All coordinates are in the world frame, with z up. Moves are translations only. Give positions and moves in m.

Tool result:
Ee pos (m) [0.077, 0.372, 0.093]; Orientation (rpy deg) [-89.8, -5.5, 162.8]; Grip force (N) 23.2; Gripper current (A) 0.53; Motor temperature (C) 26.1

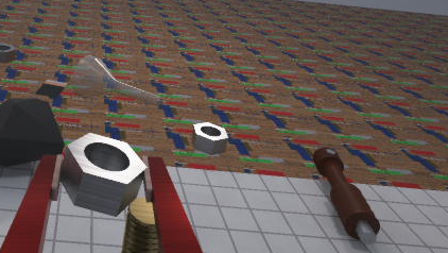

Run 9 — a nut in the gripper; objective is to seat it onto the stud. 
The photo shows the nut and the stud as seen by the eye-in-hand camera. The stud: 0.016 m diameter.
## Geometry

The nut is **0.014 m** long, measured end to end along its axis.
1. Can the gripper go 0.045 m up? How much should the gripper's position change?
[0.000, 0.000, 0.045]

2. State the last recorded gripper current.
0.53 A

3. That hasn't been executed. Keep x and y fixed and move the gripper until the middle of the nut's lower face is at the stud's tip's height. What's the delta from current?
[0.000, 0.000, -0.007]
